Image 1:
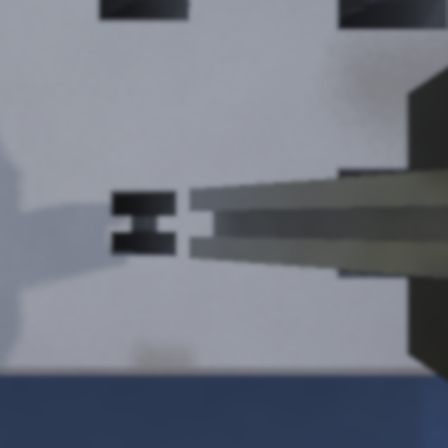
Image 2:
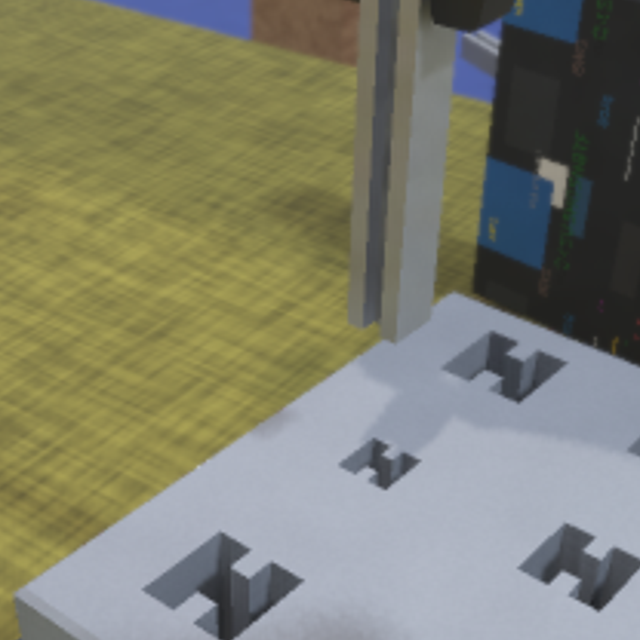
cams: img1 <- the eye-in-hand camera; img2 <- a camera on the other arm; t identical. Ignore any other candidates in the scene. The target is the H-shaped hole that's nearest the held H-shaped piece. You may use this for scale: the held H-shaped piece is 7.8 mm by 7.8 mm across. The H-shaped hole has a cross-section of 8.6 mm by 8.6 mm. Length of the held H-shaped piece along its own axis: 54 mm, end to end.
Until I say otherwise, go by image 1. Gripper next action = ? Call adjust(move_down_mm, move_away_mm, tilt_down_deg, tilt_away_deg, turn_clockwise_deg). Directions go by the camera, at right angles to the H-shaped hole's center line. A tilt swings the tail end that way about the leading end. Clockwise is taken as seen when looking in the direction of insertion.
adjust(0.0, 0.2, 0, 0, 0)
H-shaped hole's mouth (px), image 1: (143, 223)
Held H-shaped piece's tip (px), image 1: (224, 223)
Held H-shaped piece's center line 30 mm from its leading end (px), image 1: (387, 223)
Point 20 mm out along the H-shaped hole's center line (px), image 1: (212, 223)
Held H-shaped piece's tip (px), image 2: (389, 321)
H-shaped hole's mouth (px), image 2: (379, 463)
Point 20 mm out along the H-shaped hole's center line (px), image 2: (386, 345)
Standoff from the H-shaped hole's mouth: 23.6 mm
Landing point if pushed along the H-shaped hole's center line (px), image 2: (380, 462)
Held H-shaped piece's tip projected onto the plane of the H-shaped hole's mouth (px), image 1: (142, 223)
